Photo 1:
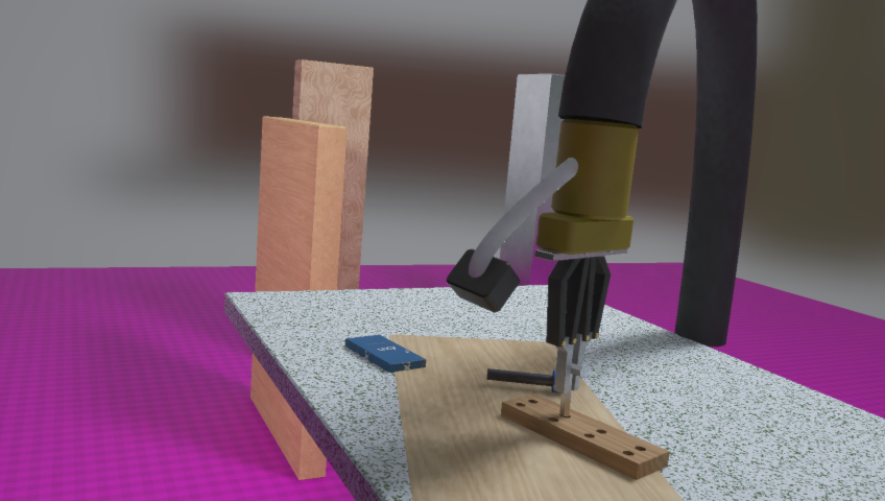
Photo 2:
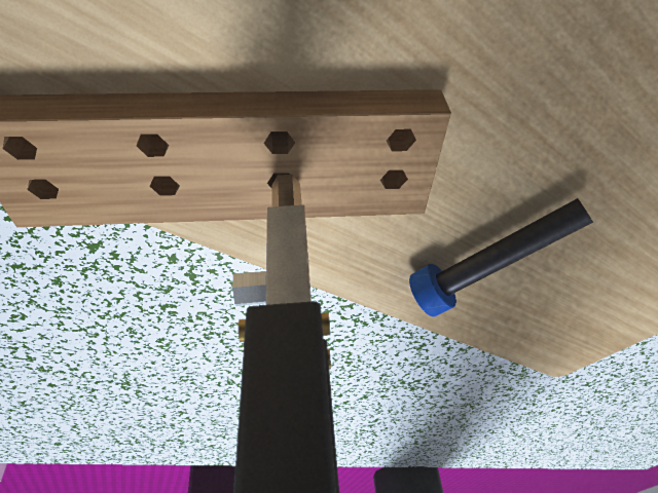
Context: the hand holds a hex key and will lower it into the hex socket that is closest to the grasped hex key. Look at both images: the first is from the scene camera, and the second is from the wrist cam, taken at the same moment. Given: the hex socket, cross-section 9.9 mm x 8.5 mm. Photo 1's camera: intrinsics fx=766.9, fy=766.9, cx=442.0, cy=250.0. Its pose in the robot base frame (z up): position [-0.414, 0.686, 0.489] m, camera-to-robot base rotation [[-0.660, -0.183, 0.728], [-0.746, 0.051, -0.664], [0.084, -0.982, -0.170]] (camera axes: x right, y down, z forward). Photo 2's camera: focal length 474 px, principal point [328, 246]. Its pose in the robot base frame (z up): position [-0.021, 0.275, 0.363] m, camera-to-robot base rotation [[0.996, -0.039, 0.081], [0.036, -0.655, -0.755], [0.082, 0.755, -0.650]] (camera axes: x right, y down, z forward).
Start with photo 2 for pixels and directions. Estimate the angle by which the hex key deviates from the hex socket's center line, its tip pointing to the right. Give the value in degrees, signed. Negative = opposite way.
-1
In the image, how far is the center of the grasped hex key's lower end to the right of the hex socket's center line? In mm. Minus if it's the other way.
1.4
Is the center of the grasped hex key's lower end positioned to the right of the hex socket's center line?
yes
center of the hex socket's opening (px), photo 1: [565, 415]
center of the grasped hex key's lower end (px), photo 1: [564, 415]
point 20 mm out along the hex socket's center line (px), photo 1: [568, 394]
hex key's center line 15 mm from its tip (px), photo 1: [565, 398]
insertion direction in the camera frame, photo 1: [-0.08, 0.98, 0.17]
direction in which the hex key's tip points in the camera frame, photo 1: [-0.05, 0.98, 0.19]
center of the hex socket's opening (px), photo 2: [281, 182]
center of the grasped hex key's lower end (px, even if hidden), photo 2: [285, 183]
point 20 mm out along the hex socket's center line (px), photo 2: [282, 225]
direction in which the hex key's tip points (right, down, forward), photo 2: [-0.10, -0.73, 0.68]
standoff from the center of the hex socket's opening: 0.3 mm
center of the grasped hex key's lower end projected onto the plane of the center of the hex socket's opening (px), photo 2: [285, 182]
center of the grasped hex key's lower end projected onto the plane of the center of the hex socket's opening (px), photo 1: [564, 415]
